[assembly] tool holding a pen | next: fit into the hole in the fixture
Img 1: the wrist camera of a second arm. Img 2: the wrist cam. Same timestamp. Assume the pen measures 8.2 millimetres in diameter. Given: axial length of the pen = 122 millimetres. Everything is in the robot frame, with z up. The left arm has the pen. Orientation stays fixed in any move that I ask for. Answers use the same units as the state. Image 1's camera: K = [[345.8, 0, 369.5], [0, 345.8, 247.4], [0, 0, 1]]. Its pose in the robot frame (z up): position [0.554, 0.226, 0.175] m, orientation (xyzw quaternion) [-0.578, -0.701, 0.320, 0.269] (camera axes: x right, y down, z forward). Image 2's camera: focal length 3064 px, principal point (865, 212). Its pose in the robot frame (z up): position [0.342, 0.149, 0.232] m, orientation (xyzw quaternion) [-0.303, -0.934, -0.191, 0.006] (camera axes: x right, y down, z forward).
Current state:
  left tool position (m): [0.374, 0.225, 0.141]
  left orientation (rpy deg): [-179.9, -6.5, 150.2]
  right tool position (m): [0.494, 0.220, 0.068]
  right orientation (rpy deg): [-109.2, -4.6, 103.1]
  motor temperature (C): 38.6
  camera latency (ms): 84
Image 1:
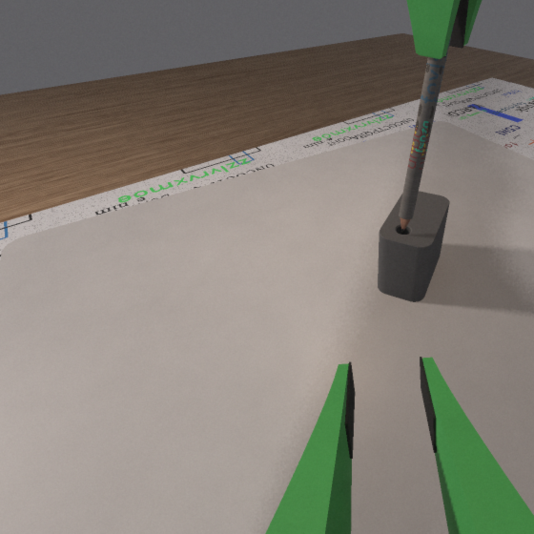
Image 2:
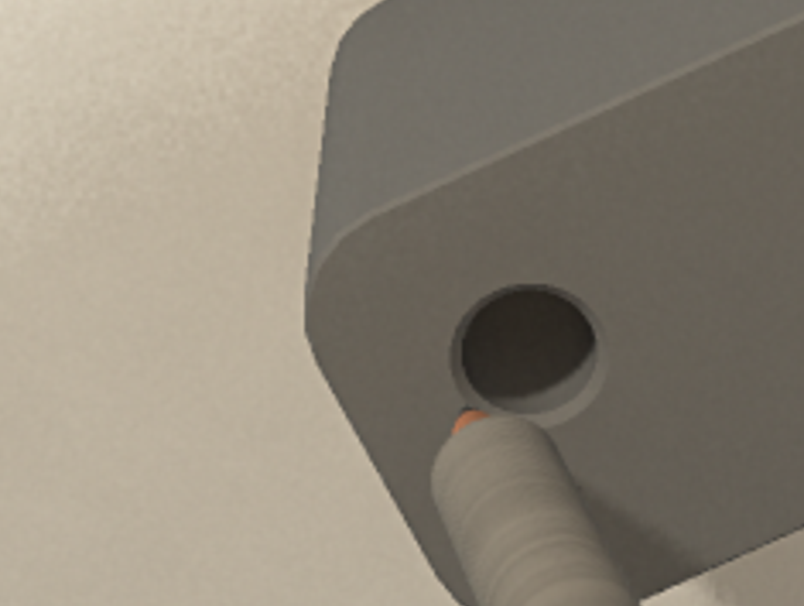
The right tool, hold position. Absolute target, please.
[0.494, 0.220, 0.068]

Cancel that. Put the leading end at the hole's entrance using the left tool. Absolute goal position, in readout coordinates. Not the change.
[0.369, 0.225, 0.139]

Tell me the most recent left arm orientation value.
[-179.9, -6.5, 150.2]
